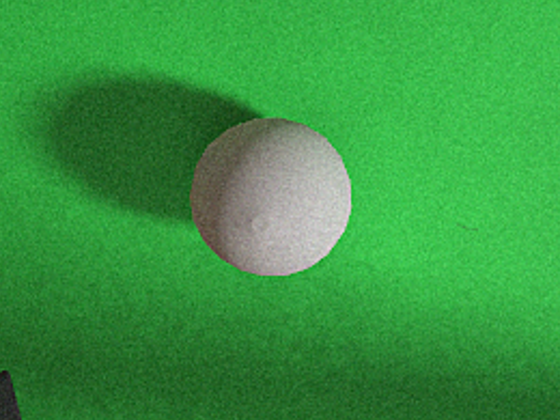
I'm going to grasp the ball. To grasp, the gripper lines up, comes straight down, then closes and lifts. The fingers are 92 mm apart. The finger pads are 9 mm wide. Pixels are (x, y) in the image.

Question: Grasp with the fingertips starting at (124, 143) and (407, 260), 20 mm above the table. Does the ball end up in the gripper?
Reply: Yes
